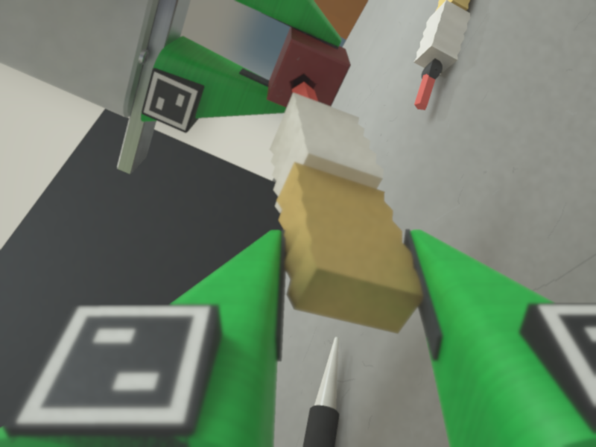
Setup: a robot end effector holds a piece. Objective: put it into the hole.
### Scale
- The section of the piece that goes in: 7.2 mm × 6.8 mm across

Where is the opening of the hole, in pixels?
[302, 87]
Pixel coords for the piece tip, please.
[302, 93]
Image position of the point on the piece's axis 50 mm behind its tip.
[324, 171]
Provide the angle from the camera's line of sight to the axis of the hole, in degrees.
18.5°
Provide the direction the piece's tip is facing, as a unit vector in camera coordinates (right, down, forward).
[-0.10, -0.58, 0.81]
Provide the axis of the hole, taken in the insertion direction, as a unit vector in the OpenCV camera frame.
[-0.01, -0.56, 0.83]
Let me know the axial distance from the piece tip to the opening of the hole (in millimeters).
5 mm
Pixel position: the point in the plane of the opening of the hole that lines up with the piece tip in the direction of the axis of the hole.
[302, 87]
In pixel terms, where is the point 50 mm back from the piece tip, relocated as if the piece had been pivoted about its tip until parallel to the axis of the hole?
[306, 166]
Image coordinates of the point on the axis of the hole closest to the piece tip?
[302, 92]
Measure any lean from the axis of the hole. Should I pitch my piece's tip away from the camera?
Yes.
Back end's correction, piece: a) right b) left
b
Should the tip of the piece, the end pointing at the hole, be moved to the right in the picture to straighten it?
Yes
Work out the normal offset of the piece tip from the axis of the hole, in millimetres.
0 mm
